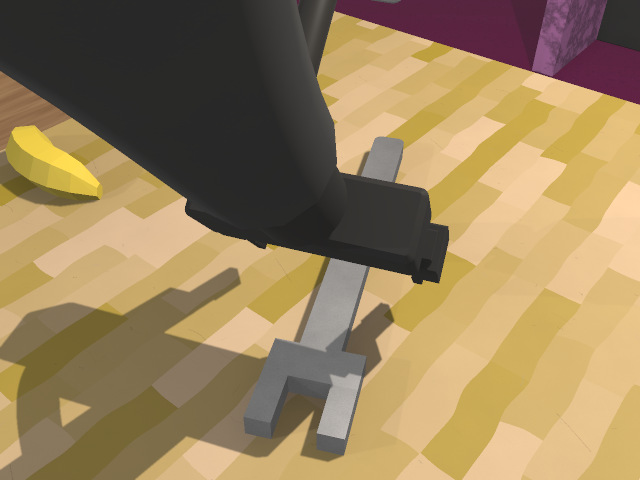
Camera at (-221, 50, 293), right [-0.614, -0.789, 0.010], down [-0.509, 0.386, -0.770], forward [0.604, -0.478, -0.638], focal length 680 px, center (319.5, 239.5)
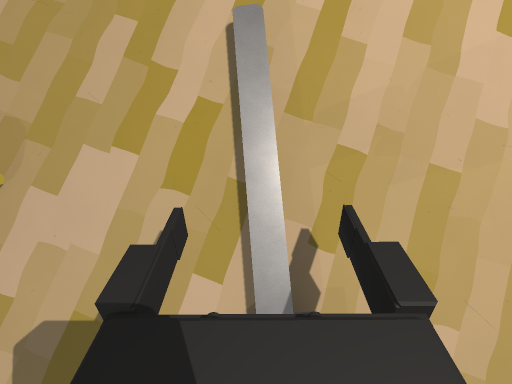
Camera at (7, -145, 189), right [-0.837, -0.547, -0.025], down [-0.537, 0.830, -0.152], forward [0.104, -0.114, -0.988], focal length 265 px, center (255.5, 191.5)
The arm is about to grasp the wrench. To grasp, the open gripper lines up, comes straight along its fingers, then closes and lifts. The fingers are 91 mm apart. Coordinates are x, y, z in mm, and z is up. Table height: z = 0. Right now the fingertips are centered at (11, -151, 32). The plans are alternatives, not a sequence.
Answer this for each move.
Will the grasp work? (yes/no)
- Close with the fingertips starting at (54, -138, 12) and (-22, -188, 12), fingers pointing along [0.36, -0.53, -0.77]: yes
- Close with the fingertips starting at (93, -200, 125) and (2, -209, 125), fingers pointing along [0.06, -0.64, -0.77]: no
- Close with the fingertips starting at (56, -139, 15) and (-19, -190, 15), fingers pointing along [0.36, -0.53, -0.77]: yes
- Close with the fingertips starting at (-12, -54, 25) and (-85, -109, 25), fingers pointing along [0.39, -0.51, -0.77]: no
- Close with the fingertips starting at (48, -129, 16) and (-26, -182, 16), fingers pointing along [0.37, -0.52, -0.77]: yes
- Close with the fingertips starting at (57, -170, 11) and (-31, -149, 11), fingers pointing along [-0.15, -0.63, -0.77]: no
